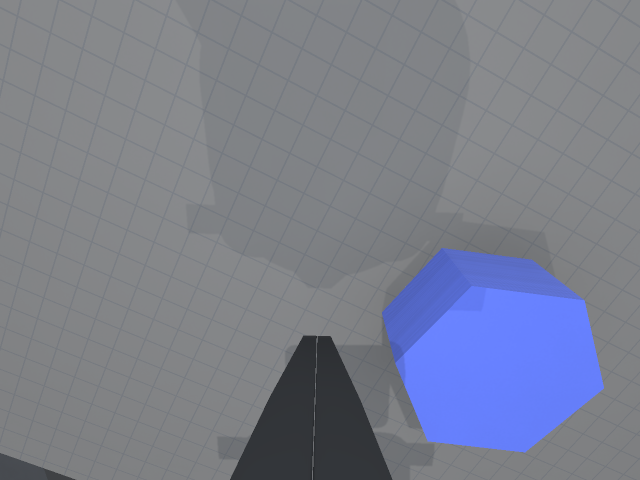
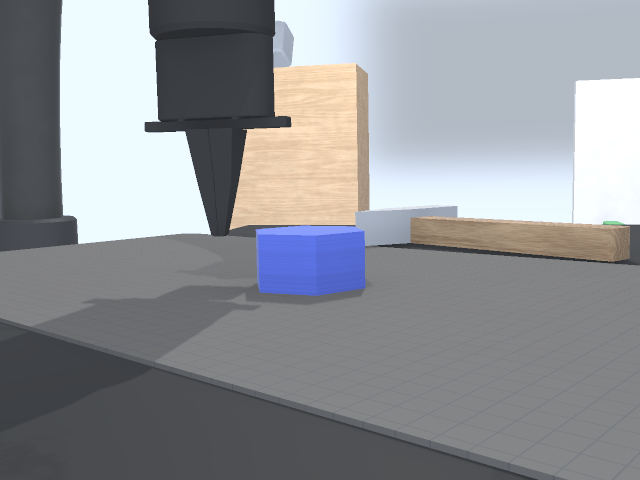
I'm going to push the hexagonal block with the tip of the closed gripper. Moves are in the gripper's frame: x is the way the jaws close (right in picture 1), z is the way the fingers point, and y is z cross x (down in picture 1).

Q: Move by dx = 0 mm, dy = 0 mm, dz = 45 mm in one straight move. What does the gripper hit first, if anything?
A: The table

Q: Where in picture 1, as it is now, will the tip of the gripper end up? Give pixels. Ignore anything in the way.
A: [318, 282]

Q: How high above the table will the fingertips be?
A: -18 mm

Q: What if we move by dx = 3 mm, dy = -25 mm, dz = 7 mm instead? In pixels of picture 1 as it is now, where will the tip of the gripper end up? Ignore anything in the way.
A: [330, 261]

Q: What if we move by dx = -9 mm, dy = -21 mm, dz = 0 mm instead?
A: [289, 281]

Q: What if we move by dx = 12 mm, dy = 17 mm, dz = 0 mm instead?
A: [351, 386]

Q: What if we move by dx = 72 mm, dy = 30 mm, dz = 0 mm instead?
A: [524, 424]

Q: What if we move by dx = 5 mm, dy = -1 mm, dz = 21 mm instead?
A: [330, 307]
